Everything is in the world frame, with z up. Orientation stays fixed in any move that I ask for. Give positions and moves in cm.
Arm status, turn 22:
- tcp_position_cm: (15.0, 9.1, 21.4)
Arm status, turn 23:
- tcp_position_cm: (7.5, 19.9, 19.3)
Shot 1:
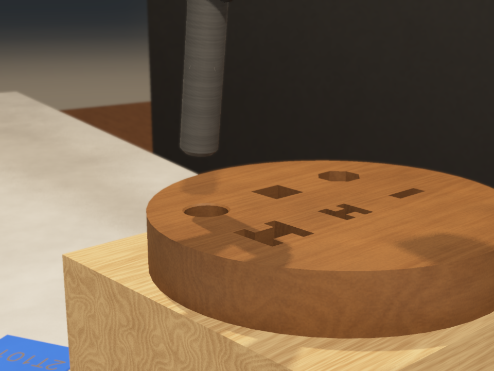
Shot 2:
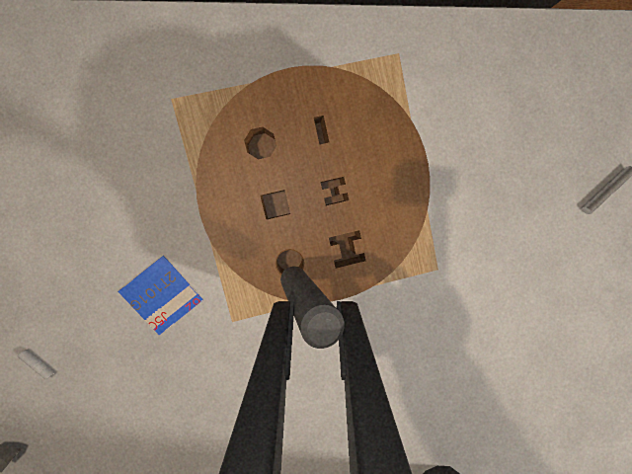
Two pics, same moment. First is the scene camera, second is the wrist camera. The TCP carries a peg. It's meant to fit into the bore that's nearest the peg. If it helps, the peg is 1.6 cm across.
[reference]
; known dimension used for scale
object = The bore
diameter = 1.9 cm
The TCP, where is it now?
(7.5, 19.9, 19.3)
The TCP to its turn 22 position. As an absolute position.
(15.0, 9.1, 21.4)
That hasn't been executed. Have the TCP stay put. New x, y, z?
(7.5, 19.9, 19.3)
